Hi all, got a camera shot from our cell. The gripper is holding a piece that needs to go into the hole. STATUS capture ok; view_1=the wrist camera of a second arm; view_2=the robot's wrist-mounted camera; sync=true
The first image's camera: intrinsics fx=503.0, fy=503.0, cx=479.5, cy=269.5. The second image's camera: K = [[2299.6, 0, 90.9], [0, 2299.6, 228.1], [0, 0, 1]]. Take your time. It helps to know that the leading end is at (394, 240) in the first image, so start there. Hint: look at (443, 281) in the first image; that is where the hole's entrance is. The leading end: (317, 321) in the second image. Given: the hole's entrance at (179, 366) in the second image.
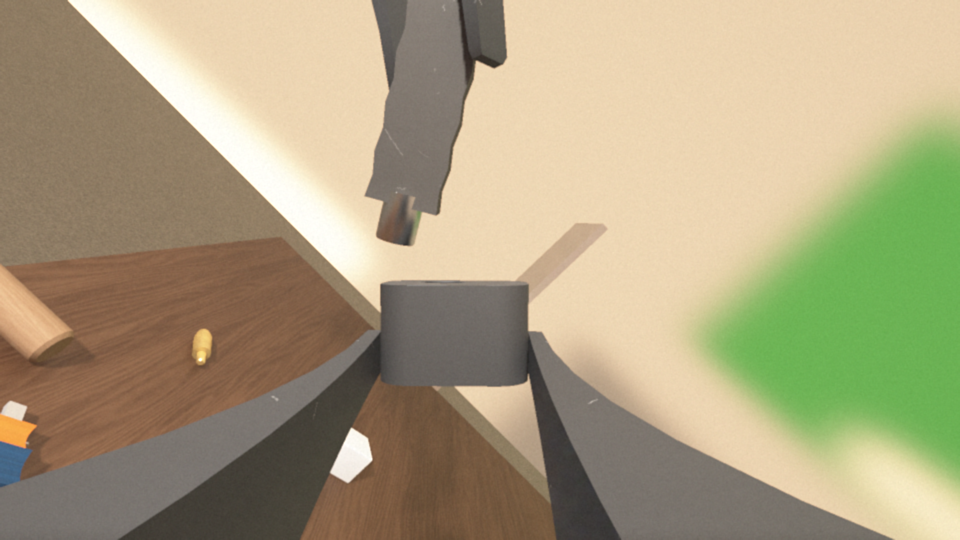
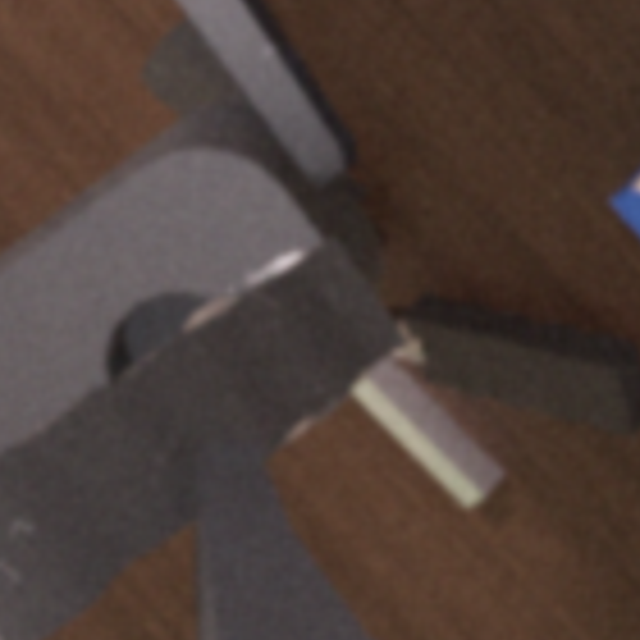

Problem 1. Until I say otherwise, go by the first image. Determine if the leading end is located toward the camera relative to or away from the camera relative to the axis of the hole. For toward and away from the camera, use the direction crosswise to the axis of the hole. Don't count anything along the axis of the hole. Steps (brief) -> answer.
The first image: leading end at (394, 240), hole at (443, 281)
The second image: leading end at (317, 321), hole at (179, 366)
Let g be the gap along the axis, d the offset away from the first image's camera, and s the offset to the right in the first image
s ≈ -12.0 mm
In the first image it looks 10.3 mm out along the axis: 1.0 g + 0.05 d = 10.3
In the second image it looks 7.1 mm across the axis (right is positive): 0.94 d - 0.34 s = 7.1
Solving: g = 10.1 mm, d = 3.2 mm
=> away

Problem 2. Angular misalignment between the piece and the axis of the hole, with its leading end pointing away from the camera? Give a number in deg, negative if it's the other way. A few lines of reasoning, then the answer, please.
If it were straight, the piece would be seen about 92° from end-on
It's seen about 80° from end-on
Its rear end leans 92 - 80 = 12° toward the camera, so its leading end points away from the camera
=> 12

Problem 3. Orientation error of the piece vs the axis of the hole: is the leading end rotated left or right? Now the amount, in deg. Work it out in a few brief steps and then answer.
Leading end at (394, 240)
50 mm back along its center line: (443, 35)
If it were straight, that would be at (394, 39)
The difference has a component of 48.9 px right
At about 4.19 px/mm, that's 48.9 / 4.19 = 11.7 mm
Its rear end leans asin(11.7 / 50) = 14° that way, so its leading end points left
=> left, 14°
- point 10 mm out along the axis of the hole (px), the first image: (443, 241)
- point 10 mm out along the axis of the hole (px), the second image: (161, 405)
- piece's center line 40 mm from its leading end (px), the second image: (44, 520)
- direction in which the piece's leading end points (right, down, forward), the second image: [0.44, -0.23, 0.87]
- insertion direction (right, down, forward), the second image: [0.16, -0.21, 0.97]
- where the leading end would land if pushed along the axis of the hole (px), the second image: (326, 287)
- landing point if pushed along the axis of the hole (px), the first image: (394, 281)
